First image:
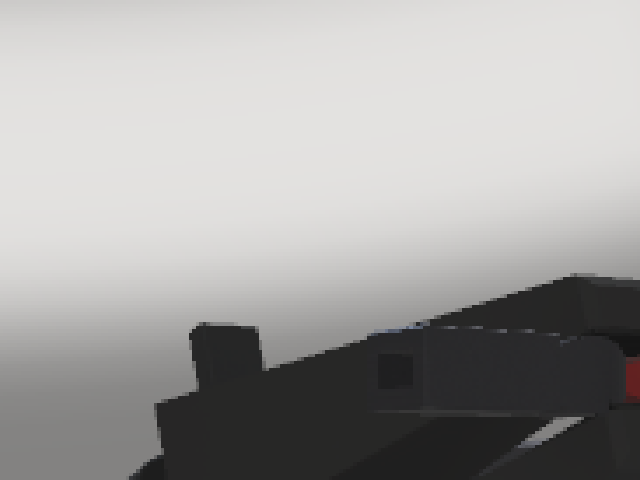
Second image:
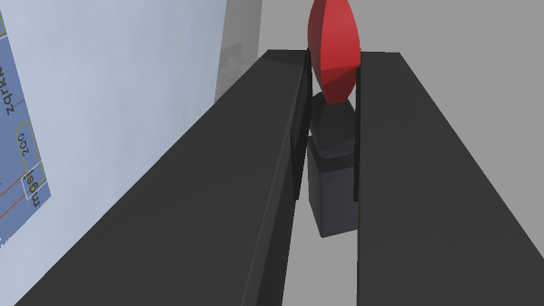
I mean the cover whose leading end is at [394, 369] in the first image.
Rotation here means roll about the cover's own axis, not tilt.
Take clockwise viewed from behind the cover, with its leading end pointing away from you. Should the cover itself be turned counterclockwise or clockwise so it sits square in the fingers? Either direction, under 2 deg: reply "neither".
clockwise
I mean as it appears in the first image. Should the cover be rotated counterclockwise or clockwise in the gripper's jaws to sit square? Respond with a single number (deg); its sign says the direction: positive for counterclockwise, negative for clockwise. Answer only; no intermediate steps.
+19
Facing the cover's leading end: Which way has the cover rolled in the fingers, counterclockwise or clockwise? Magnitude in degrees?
clockwise, 19 deg
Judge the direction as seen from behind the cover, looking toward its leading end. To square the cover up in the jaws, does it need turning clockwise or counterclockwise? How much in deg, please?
clockwise, 19 deg
